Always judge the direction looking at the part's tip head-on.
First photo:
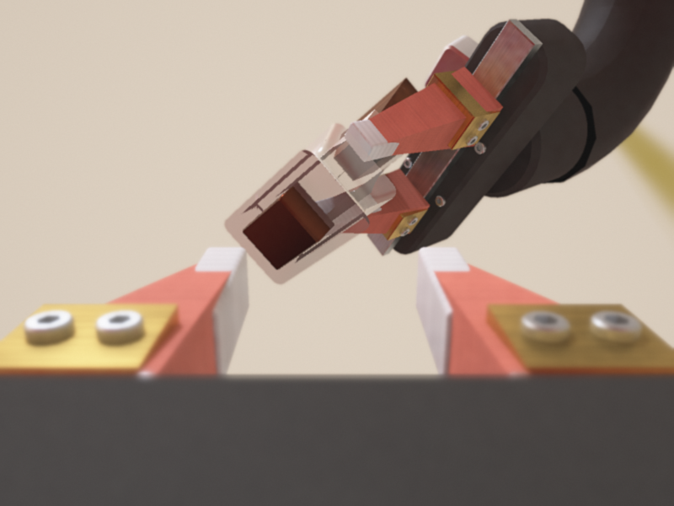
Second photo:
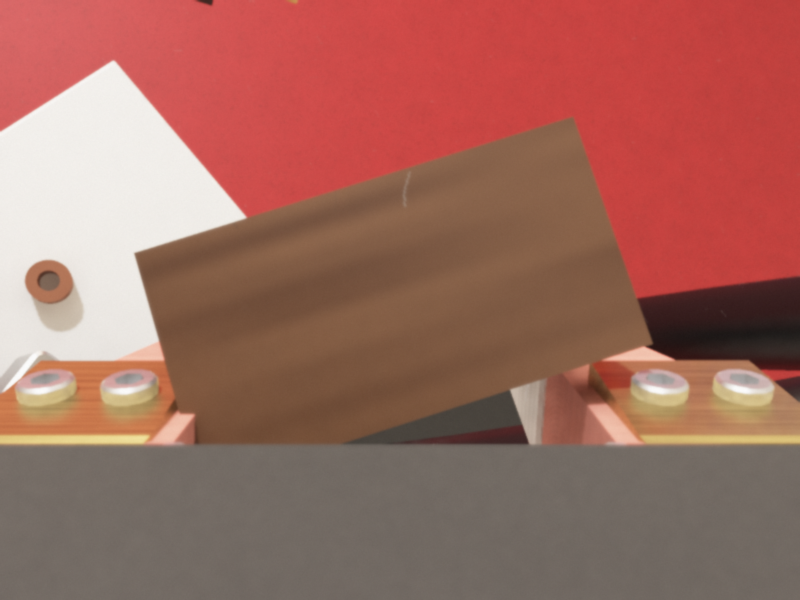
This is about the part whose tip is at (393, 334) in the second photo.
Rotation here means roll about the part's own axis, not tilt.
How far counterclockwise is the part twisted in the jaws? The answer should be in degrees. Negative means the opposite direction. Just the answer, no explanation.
-18

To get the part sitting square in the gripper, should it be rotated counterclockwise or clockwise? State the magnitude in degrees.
18° counterclockwise
